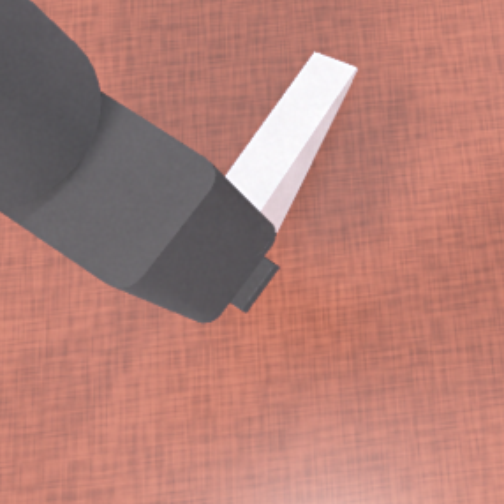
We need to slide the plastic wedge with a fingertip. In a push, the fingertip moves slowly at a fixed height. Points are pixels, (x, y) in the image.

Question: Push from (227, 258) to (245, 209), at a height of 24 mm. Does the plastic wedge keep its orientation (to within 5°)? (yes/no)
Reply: yes

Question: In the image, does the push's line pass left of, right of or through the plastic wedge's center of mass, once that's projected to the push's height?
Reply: Through it

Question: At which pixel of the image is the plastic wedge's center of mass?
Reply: (278, 159)

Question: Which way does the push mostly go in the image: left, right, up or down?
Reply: up
